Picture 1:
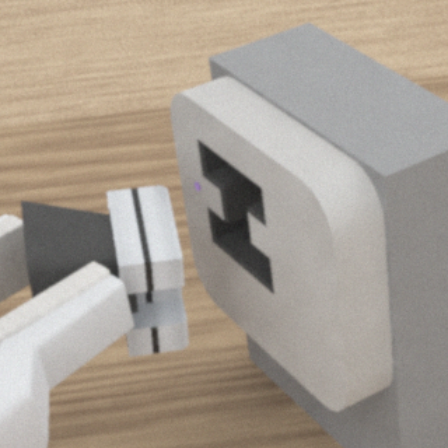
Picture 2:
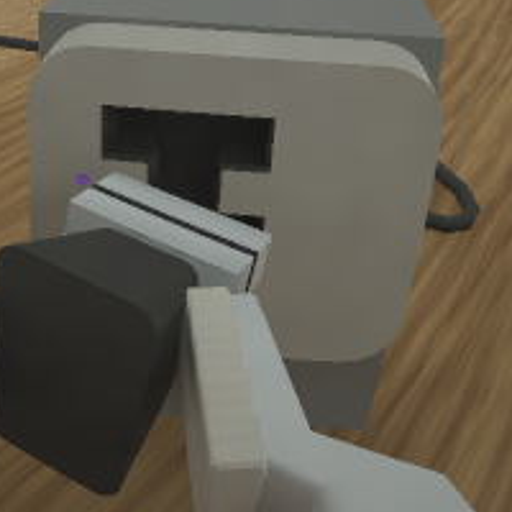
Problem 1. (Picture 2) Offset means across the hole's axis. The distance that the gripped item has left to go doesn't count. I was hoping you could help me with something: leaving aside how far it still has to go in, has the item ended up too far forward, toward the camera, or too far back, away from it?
back
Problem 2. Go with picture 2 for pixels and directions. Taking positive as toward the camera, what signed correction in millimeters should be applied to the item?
+5.1 mm
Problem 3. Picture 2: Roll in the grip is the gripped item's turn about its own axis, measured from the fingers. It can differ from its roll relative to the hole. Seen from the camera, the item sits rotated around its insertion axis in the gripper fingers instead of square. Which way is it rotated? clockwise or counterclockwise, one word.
clockwise
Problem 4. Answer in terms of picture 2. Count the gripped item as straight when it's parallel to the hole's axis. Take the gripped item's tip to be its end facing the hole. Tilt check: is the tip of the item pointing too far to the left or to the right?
right
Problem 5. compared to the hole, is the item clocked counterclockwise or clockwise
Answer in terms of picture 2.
clockwise
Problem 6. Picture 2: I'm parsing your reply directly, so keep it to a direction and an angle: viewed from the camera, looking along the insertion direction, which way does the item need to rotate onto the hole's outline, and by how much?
counterclockwise 7.1°
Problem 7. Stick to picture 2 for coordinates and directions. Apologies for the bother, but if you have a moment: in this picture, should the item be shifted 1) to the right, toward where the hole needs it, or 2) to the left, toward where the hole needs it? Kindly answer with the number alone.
2
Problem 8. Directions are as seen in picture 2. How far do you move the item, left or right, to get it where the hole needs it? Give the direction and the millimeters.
1.9 mm left
